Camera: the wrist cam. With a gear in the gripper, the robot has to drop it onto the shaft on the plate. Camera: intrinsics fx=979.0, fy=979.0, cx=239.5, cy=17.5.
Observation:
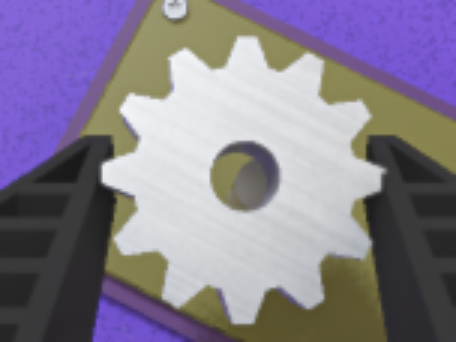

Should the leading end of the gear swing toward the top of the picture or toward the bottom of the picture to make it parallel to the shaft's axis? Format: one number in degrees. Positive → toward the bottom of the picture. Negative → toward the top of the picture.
0
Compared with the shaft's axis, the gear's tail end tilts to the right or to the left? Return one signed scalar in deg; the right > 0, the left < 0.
2
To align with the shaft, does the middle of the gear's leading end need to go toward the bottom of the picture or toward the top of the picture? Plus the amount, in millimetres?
0.2 mm up
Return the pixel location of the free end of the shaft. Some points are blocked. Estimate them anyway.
[261, 184]
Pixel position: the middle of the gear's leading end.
[236, 184]
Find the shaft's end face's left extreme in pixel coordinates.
[235, 184]
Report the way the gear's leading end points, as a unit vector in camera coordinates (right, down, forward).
[-0.07, 0.23, 0.97]
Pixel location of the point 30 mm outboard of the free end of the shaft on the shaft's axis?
[276, 169]
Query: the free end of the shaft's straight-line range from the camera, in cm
14.3 cm
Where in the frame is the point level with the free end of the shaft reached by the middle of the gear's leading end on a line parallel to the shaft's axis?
[235, 185]
